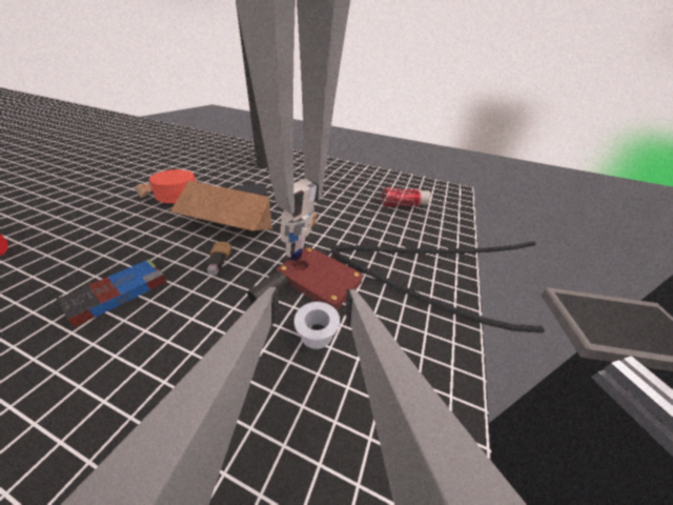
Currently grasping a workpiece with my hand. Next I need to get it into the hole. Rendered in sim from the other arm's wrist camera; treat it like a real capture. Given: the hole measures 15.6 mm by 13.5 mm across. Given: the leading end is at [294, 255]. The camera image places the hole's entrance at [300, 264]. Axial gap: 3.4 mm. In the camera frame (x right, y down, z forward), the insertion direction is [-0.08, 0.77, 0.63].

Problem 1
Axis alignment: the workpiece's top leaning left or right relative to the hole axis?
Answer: Right
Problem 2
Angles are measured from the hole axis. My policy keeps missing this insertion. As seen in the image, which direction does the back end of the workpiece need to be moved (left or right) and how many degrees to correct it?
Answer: Left, 6 degrees
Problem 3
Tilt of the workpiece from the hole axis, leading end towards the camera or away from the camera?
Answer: Away
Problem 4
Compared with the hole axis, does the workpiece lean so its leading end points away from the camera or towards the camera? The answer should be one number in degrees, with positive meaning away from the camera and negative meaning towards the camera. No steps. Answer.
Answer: +9
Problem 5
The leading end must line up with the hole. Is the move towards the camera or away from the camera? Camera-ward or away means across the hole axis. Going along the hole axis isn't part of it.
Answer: Towards
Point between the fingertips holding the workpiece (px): [299, 204]
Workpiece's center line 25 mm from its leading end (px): [296, 237]
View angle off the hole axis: 49°
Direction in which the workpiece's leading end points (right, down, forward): [-0.20, 0.66, 0.72]
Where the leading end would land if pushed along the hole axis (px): [294, 258]
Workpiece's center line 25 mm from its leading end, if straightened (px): [293, 234]
